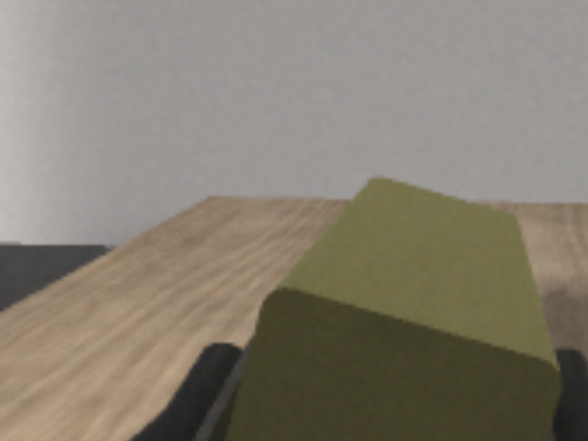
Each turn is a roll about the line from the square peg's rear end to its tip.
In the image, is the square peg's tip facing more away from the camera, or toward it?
away

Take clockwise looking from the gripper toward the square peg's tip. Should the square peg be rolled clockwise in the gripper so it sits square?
no

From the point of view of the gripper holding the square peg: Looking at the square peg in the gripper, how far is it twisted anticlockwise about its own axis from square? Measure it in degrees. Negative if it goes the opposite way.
-15

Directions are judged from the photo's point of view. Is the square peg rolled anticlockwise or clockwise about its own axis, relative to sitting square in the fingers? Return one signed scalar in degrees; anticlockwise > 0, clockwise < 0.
-15
